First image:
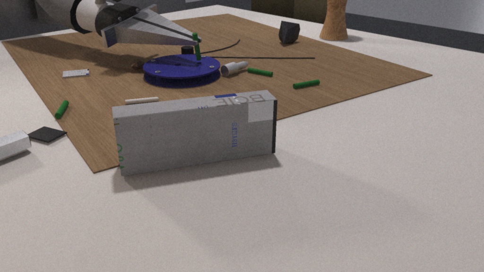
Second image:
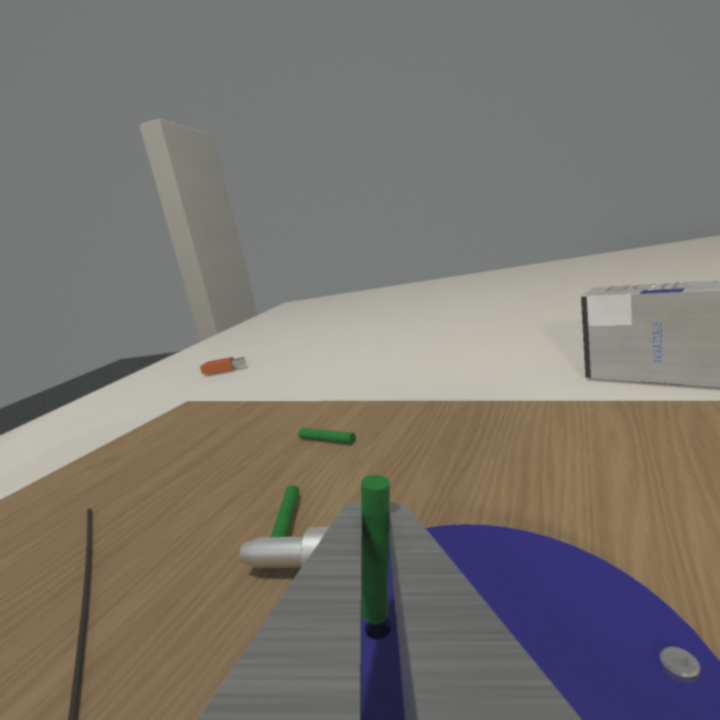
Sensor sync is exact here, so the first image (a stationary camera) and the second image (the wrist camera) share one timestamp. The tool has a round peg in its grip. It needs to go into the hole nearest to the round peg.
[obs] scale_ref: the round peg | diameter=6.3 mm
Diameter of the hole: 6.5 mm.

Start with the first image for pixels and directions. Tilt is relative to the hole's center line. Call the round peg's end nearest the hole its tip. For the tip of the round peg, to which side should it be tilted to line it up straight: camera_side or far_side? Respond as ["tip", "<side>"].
["tip", "camera_side"]
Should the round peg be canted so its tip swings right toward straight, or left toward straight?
Left
